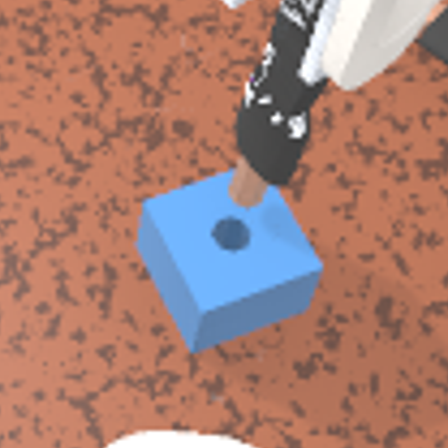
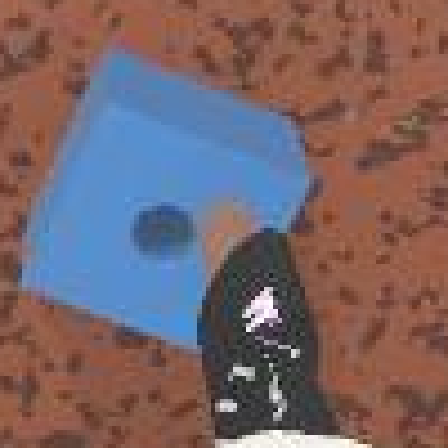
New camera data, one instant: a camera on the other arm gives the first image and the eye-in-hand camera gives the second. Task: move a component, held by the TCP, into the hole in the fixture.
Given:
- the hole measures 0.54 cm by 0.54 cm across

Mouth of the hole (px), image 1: (232, 233)
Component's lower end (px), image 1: (245, 192)
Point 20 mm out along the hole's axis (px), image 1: (251, 162)
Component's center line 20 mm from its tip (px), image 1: (275, 118)
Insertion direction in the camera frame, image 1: [-0.01, 0.60, 0.80]
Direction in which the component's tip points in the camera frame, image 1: [-0.07, 0.60, 0.80]
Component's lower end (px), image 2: (226, 225)
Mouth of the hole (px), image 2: (164, 235)
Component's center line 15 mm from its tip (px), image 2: (249, 319)
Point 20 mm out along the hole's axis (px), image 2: (173, 352)
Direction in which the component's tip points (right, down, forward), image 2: [-0.04, -0.40, 0.91]
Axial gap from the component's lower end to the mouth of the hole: 2.7 mm
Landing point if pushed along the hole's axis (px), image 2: (224, 211)
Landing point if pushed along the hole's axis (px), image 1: (243, 202)
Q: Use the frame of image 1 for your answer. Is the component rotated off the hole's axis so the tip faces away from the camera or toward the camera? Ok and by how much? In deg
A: Toward, 1.4°
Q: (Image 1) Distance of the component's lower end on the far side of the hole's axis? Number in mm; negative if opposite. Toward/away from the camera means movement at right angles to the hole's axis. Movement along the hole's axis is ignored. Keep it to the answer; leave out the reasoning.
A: 5.7
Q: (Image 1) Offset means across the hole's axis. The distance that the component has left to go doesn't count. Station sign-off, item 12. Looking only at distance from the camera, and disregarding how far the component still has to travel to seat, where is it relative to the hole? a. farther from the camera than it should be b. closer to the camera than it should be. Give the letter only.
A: a
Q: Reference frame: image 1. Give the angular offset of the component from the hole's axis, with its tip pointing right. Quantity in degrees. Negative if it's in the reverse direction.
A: -3.4
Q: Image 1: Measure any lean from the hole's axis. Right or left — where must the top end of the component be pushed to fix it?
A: It must be pushed to the left.
